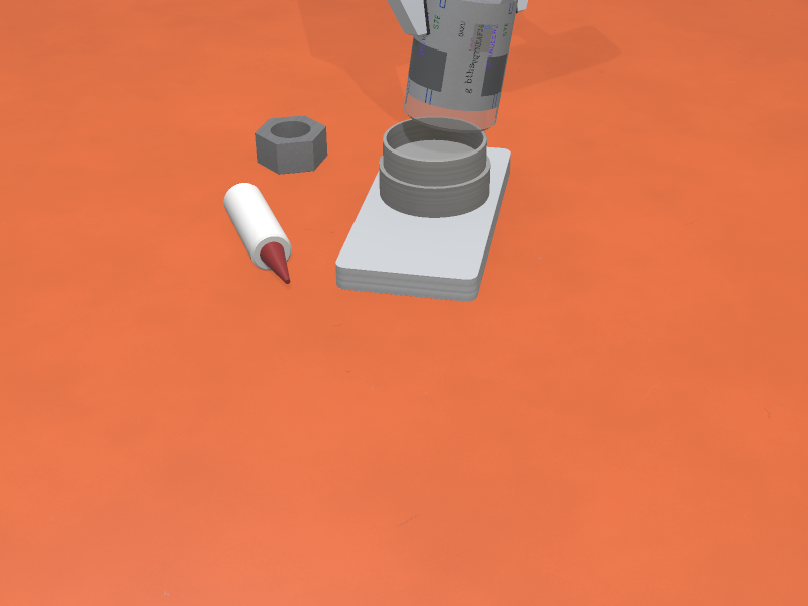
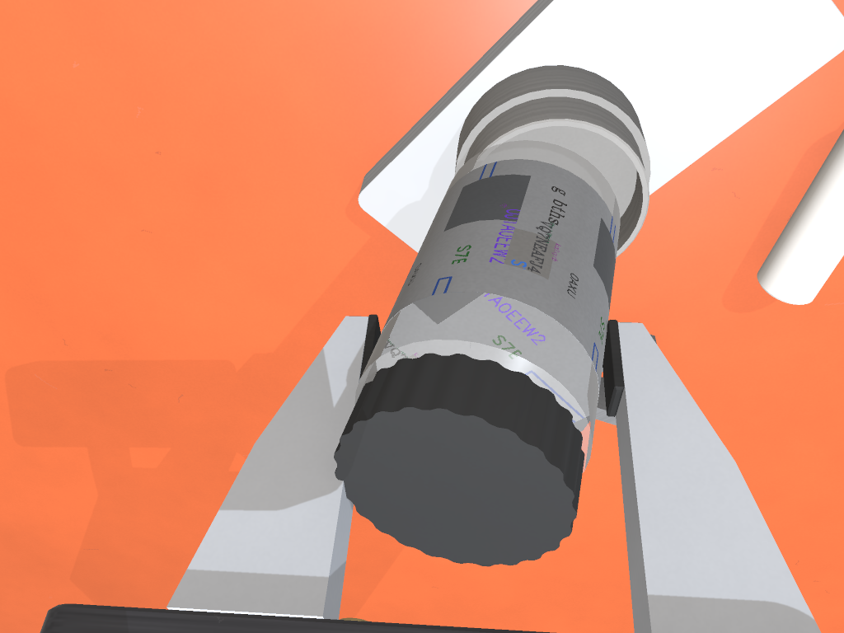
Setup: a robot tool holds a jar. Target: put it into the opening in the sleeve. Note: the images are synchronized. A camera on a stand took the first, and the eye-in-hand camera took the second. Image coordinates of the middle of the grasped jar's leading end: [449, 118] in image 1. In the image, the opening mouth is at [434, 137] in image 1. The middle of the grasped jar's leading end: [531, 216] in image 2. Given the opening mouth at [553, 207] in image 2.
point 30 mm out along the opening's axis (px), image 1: [435, 76]
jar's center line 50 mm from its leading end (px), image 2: [491, 352]
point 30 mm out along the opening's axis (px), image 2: [559, 277]
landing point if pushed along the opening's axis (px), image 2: [530, 196]
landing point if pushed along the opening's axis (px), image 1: [449, 136]
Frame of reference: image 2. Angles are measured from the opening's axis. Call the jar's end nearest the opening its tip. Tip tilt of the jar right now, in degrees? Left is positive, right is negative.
-10°
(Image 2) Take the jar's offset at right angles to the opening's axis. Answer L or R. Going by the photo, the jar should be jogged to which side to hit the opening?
R
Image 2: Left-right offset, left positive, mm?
5.6 mm
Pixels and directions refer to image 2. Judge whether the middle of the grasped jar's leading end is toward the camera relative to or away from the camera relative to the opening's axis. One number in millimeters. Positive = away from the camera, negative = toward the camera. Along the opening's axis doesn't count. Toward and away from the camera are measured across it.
-3.7
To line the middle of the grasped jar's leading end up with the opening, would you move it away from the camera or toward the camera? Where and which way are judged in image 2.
away
